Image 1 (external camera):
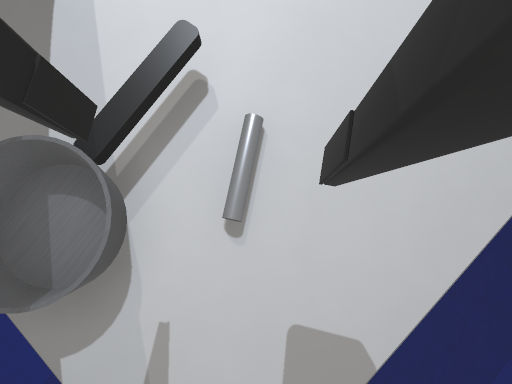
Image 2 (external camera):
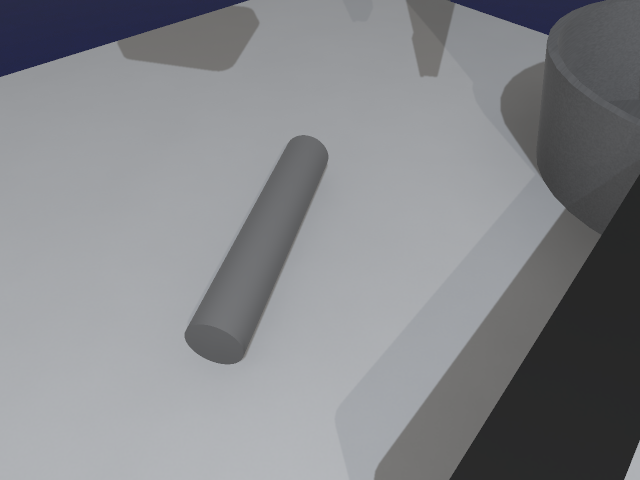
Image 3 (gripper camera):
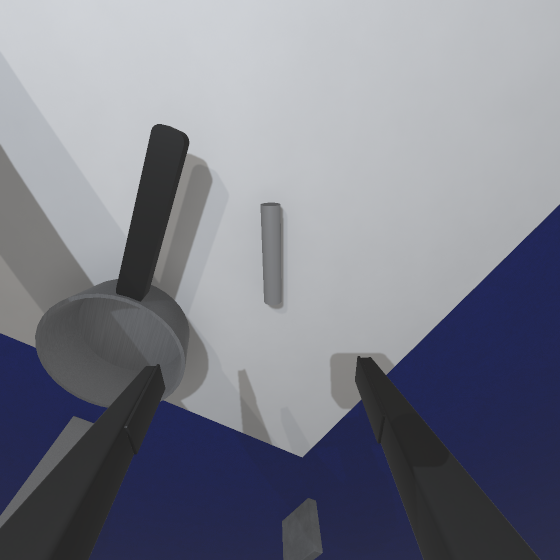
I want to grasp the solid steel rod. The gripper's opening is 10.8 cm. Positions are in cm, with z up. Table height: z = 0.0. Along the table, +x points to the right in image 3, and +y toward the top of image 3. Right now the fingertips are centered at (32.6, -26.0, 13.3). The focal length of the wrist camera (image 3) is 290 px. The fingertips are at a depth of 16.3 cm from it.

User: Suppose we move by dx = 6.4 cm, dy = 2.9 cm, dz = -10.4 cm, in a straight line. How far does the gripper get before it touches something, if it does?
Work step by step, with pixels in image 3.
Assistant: Path of the gripper's tip: (259, 372) to (338, 258)
Height above the table: 13.3 cm to 2.9 cm
Nothing is in the way.
Answer: All the way

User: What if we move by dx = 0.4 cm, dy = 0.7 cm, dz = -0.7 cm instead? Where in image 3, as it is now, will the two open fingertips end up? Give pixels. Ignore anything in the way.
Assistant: (172, 357) and (360, 349)

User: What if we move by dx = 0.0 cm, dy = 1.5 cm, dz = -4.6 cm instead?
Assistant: (181, 311) and (340, 305)
